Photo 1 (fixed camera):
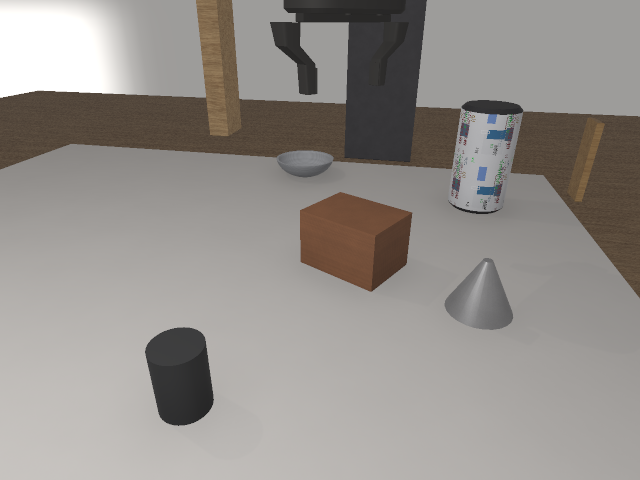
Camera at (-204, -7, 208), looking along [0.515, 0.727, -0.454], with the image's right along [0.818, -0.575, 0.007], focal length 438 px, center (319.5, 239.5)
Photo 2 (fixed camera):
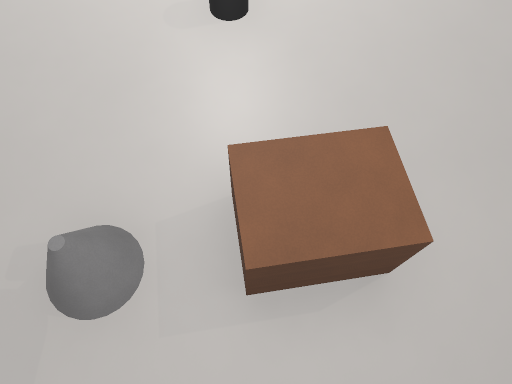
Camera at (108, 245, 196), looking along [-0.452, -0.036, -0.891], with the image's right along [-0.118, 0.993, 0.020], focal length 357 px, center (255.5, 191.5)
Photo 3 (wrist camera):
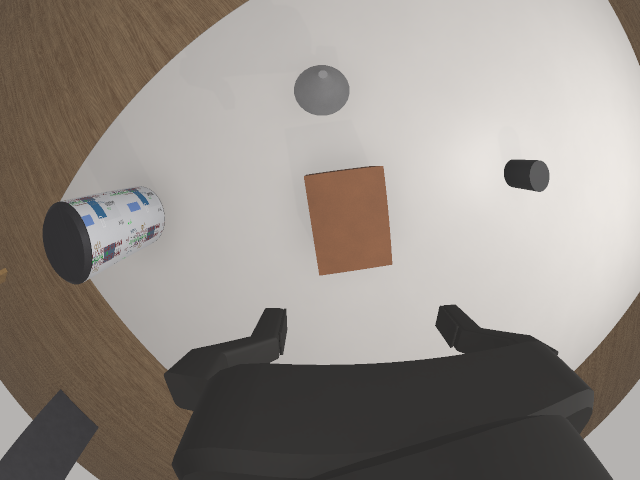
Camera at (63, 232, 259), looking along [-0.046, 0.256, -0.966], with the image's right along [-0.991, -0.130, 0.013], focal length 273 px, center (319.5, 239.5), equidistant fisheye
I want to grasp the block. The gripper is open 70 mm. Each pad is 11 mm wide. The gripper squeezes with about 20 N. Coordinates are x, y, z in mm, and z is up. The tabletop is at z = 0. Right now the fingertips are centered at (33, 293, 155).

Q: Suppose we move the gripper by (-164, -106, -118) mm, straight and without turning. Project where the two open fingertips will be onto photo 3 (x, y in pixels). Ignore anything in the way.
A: (492, 157) and (541, 167)

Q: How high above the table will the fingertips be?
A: 37 mm

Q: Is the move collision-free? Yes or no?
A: No

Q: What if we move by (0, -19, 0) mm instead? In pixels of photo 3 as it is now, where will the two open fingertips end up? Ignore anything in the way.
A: (290, 280) and (448, 278)

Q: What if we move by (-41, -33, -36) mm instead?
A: (376, 238) and (484, 239)

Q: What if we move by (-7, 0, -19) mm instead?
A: (304, 300) and (434, 298)

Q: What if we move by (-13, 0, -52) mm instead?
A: (315, 277) and (423, 276)

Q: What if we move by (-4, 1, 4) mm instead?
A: (295, 328) and (447, 323)

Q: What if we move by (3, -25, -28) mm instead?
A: (290, 246) and (423, 247)

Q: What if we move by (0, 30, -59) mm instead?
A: (291, 311) and (392, 310)

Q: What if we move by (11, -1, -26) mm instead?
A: (271, 289) and (401, 289)
